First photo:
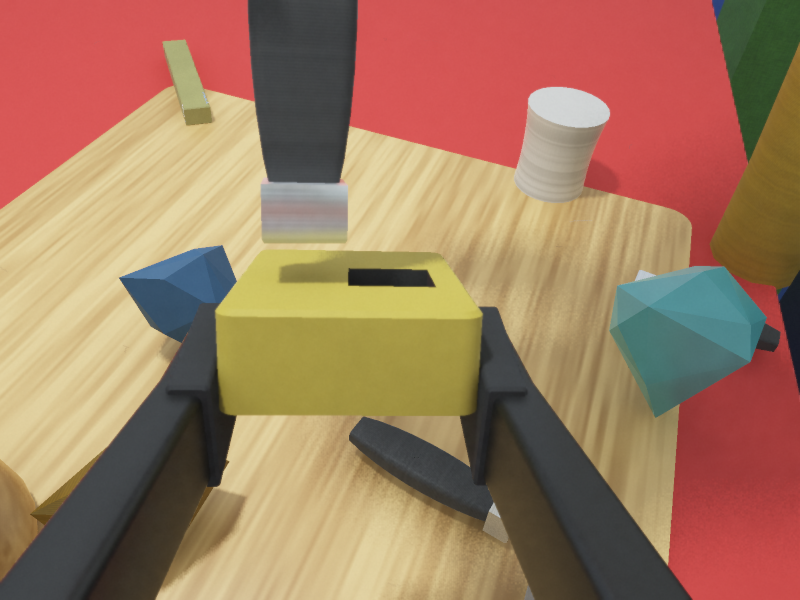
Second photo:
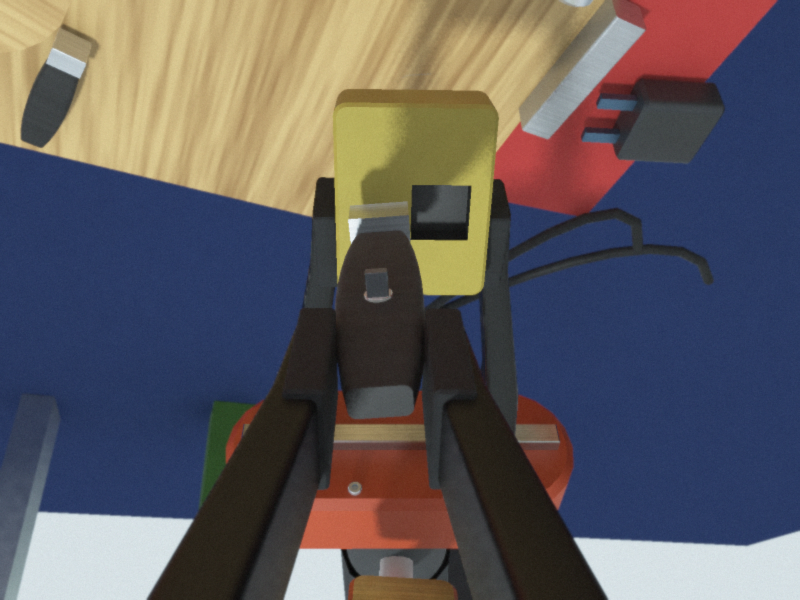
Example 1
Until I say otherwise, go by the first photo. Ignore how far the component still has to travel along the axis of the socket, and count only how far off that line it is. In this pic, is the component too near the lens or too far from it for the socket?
Too near

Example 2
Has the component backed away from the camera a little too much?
No

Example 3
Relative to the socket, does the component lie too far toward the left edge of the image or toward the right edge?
It lies too far toward the left edge.

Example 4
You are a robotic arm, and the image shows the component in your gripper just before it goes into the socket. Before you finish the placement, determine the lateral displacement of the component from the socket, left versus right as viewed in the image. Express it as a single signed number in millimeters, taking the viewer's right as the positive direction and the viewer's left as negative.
-15.0 mm

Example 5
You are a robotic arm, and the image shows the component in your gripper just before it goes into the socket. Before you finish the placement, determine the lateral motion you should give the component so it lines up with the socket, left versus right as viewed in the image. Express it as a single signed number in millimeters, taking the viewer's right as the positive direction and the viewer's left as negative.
+15.0 mm
